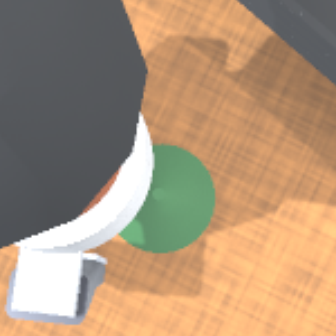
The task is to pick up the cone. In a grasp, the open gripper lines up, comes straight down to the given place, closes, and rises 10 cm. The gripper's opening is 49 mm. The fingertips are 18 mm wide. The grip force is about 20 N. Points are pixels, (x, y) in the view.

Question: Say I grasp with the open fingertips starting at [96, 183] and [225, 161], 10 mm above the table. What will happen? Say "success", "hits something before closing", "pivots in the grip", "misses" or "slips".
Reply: slips
